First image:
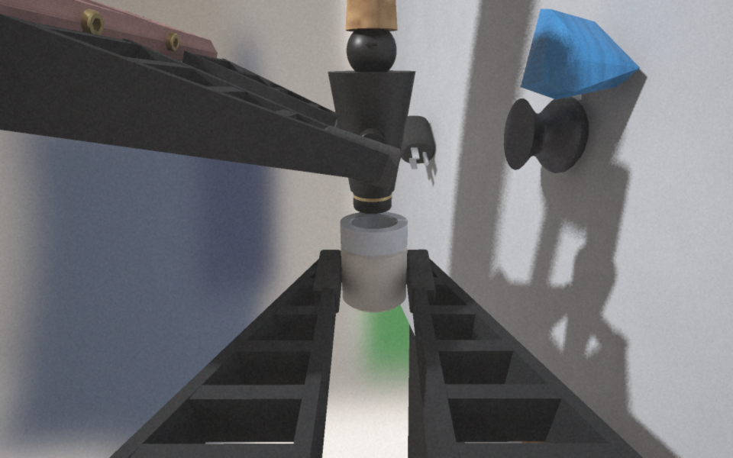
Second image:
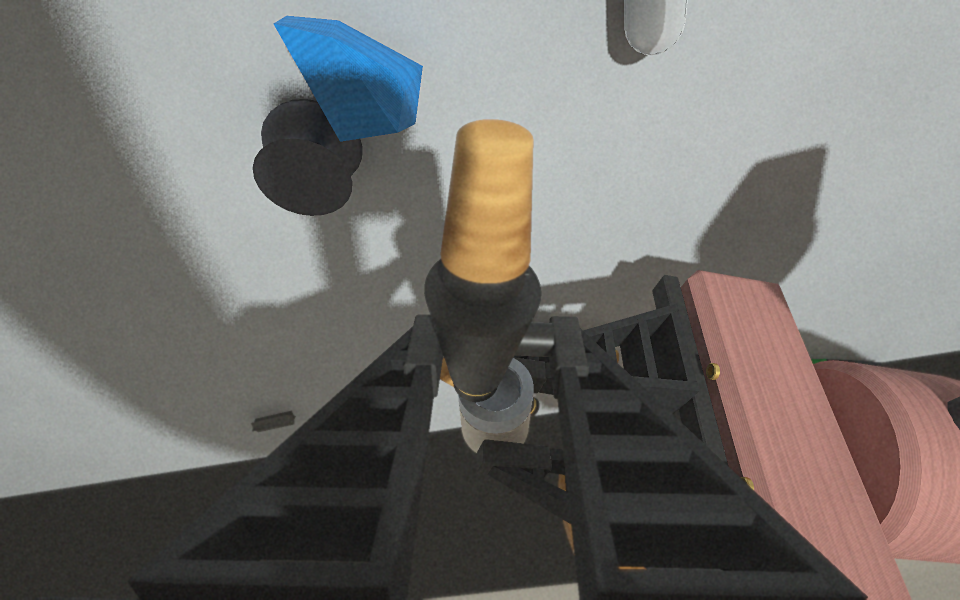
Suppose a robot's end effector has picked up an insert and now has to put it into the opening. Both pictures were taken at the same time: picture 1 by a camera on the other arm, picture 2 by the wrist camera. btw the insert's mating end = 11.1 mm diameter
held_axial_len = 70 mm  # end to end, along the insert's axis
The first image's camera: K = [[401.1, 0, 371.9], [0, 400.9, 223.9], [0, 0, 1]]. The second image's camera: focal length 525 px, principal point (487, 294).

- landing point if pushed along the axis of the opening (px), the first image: (372, 215)
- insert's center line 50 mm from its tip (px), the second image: (486, 239)
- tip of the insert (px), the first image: (372, 207)
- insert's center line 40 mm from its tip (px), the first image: (371, 57)

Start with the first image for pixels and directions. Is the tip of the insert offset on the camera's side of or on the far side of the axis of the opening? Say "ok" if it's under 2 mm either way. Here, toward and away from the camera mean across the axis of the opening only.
far side

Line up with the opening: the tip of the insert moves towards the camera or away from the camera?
towards
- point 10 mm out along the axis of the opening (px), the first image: (373, 186)
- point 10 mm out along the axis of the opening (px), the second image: (495, 365)
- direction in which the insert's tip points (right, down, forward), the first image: [0.01, 0.93, 0.38]
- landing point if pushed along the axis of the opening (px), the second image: (475, 387)
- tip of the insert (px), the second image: (475, 382)

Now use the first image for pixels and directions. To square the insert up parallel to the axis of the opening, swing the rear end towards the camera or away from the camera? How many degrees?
away, 4°

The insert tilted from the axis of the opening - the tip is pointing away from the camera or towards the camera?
away
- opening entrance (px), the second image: (495, 386)
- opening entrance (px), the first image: (373, 221)

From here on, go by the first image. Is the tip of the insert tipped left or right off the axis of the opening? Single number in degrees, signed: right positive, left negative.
0
